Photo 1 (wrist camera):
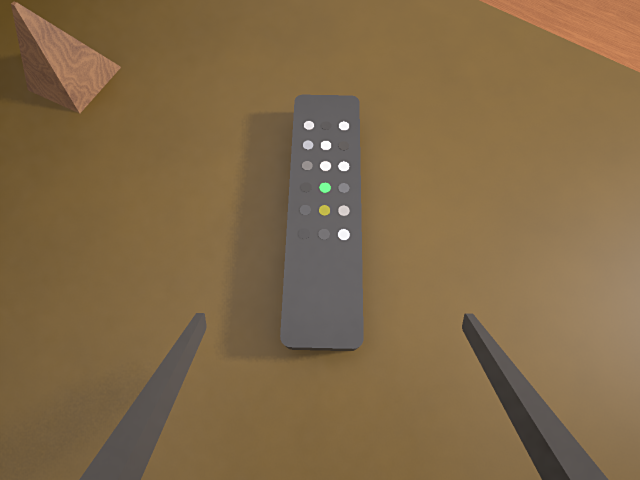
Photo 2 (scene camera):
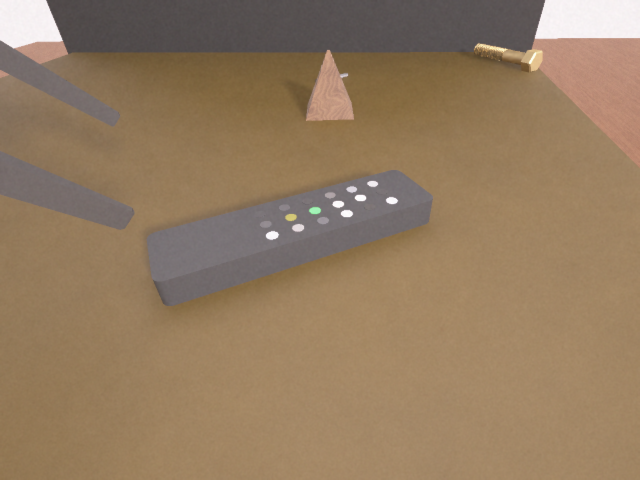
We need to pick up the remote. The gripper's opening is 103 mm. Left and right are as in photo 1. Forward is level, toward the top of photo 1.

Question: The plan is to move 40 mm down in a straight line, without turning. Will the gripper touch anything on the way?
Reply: No.
